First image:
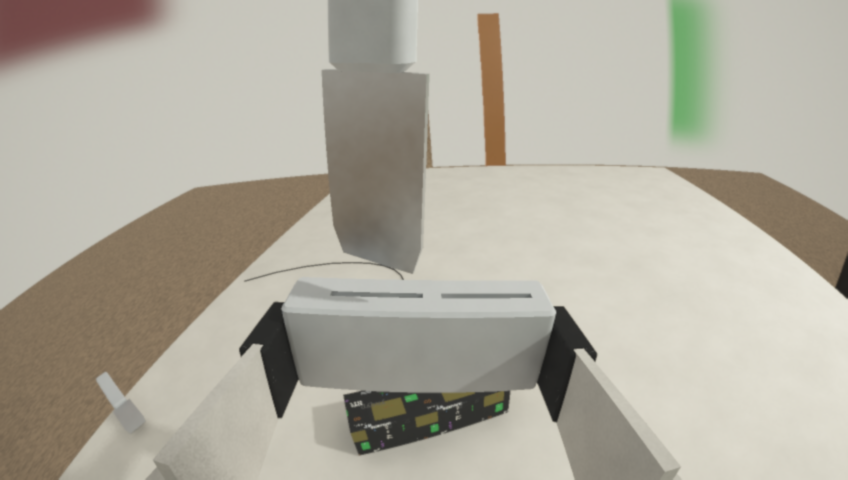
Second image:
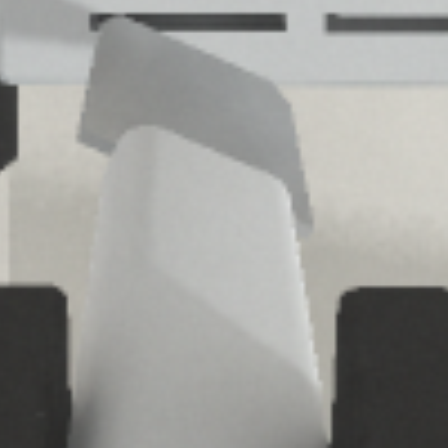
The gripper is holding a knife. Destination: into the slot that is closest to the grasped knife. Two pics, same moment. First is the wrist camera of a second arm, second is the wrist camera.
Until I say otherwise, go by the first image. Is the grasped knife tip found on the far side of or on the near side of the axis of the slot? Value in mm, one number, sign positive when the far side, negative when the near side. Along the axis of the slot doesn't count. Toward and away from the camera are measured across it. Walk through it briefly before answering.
Leading end at (377, 262), slot at (376, 294)
Gap along the axis ≈ 11.3 mm
Pushed straight in, it lands at (378, 299)
Its miss has a component of 4.3 px to the near side
Scale that way ≈ 2.01 px/mm
Offset = 4.3 / 2.01 = 2.1 mm
Answer: -2.1
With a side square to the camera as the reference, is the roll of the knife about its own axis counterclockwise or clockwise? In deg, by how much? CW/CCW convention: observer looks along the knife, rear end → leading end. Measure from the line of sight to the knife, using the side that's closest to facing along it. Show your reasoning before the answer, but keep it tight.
Across its leading end, its midline runs from (344, 252) to (412, 273)
Square to the camera, that would run from (337, 264) to (416, 260)
So it's rolled about 32° clockwise
Answer: clockwise, 32°
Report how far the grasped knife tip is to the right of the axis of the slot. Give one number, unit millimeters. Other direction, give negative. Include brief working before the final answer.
Leading end at (377, 262), slot at (376, 294)
Gap along the axis ≈ 11.3 mm
Pushed straight in, it lands at (378, 299)
Its miss has a component of 2.2 px right
Scale that way ≈ 3.65 px/mm
Offset = 2.2 / 3.65 = 0.6 mm
Answer: 0.6
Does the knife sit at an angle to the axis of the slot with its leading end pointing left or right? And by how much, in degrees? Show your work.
Leading end at (377, 262)
50 mm back along its center line: (371, 57)
If it were straight, that would be at (372, 57)
The difference has a component of 1.5 px left
At about 4.79 px/mm, that's 1.5 / 4.79 = 0.3 mm
Its rear end leans asin(0.3 / 50) = 0° that way
Answer: 0°
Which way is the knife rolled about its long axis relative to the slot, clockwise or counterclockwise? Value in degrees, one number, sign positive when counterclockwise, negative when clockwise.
-24
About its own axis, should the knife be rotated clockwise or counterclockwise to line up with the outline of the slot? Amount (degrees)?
counterclockwise, 24°
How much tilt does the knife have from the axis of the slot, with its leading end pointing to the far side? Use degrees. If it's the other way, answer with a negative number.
8
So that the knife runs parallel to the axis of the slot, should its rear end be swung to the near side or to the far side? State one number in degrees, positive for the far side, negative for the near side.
8
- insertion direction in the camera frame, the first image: [-0.02, 0.91, 0.42]
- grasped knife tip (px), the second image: (194, 50)
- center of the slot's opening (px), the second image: (188, 22)
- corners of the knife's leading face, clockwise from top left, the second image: (121, 15), (269, 80), (266, 85), (119, 20)
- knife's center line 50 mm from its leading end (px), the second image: (196, 195)
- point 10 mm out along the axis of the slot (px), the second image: (187, 32)
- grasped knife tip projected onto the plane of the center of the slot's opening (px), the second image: (195, 38)
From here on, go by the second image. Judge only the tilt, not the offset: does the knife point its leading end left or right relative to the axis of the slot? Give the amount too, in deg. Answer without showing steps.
left, 1°
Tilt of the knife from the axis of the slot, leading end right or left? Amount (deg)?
left, 1°
